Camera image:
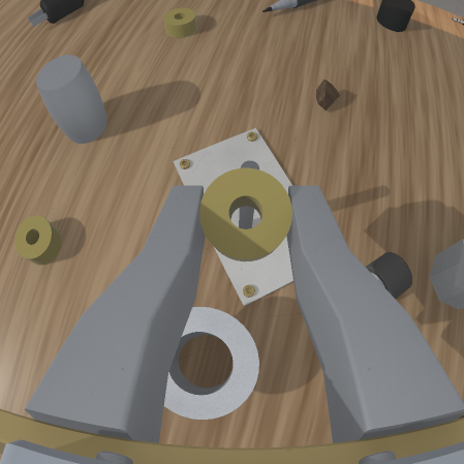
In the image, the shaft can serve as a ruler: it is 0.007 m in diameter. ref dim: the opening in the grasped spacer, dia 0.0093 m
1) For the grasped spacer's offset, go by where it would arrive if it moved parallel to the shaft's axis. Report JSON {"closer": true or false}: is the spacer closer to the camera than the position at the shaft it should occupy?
{"closer": true}
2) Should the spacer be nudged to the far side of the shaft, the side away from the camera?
Yes
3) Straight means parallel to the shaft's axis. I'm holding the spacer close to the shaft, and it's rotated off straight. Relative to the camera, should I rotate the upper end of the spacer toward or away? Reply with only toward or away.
away
